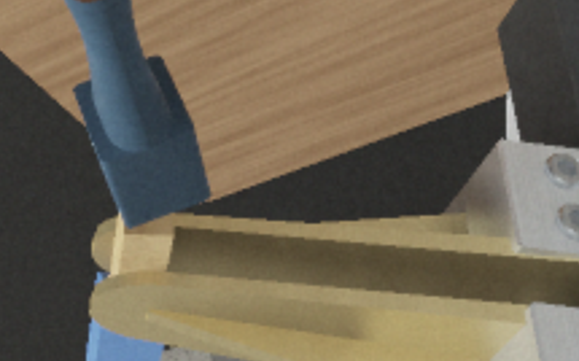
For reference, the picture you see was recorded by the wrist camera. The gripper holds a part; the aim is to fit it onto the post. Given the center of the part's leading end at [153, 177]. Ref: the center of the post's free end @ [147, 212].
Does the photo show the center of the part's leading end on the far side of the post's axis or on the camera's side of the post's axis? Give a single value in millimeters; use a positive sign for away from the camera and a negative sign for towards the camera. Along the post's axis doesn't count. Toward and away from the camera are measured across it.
0.0
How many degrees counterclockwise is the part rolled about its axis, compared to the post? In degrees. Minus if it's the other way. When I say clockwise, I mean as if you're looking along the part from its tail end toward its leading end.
17
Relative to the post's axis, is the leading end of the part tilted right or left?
Right
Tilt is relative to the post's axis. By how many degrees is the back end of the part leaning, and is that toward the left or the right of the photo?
14°, toward the left.
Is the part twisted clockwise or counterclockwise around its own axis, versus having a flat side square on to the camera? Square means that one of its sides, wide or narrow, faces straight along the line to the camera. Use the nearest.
Counterclockwise
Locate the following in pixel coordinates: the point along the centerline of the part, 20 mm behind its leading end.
[127, 93]
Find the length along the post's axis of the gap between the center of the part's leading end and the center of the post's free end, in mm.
9.7
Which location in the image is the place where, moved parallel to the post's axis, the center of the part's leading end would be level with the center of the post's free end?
[147, 212]
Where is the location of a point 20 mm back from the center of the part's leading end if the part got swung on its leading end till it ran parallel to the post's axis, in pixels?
[169, 92]
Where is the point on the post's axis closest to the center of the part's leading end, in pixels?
[153, 177]
